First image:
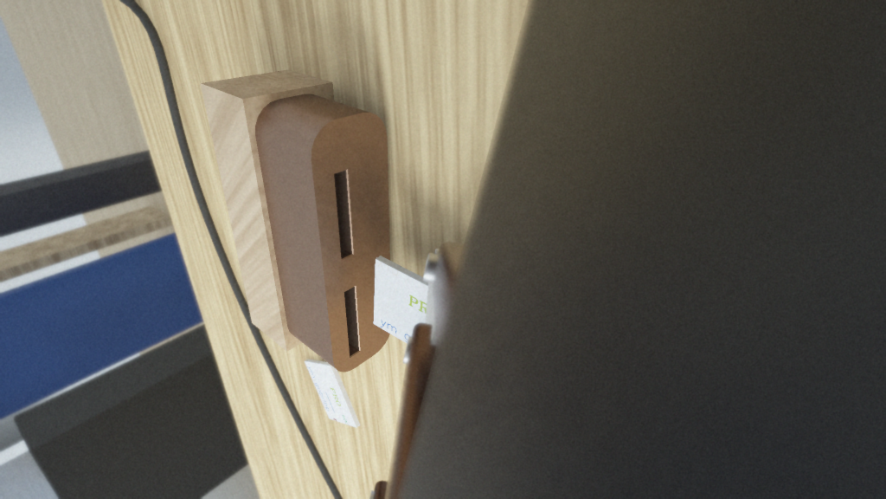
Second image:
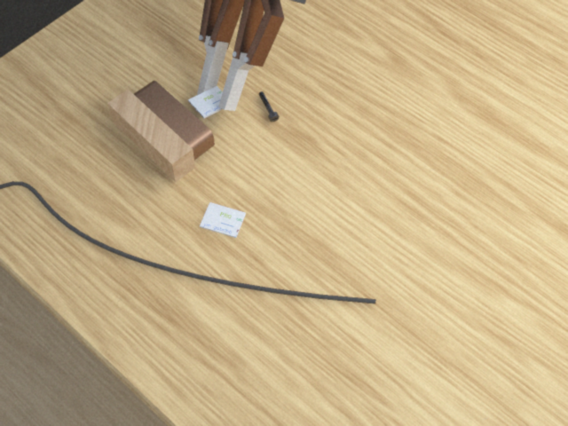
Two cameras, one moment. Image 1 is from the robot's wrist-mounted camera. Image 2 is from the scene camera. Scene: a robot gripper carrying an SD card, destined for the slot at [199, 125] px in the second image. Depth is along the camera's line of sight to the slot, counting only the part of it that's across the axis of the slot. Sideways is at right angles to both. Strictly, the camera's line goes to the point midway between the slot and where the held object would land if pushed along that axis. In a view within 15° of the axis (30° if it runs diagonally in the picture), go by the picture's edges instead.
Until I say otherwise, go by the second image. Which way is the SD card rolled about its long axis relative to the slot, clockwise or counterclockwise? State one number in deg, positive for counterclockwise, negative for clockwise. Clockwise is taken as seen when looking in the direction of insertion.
1
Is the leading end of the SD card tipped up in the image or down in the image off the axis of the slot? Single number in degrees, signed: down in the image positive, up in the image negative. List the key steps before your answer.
Leading end at (195, 109)
20 mm back along its center line: (214, 100)
If it were straight, that would be at (212, 97)
The difference has a component of 3.3 px down in the image
At about 1.13 px/mm, that's 3.3 / 1.13 = 2.9 mm
Its tail end leans asin(2.9 / 20) = 8° that way, so its leading end points up in the image
Final answer: -8
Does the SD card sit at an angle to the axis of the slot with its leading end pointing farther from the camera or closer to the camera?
Closer
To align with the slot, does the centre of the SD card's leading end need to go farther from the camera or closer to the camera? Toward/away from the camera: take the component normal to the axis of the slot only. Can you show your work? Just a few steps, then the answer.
The second image: leading end at (195, 109), slot at (199, 125)
The first image: leading end at (376, 290), slot at (352, 323)
Let g be the gap along the axis, d the offset away from the second image's camera, and s the offset downward in the second image
s ≈ -13.2 mm
In the second image it looks 5.8 mm out along the axis: 0.94 g - 0.35 d = 5.8
In the first image it looks -11.1 mm across the axis (down is positive): -1.0 d + 0.07 s = -11.1
Solving: g = 10.0 mm, d = 10.2 mm
Final answer: Closer
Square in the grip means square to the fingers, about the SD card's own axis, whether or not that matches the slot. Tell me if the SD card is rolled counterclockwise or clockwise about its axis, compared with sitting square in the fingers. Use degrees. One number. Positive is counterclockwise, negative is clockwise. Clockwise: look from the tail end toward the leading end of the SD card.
19
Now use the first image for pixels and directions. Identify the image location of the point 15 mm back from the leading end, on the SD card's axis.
(418, 314)
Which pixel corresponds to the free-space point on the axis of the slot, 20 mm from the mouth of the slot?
(397, 354)
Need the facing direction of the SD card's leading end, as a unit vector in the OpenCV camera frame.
[-0.83, -0.39, 0.41]
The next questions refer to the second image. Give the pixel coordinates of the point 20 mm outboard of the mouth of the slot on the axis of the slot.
(216, 112)
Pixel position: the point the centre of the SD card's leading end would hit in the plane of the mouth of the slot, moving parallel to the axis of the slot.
(187, 115)
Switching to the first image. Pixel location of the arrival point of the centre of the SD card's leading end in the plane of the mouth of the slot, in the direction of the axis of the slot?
(353, 277)
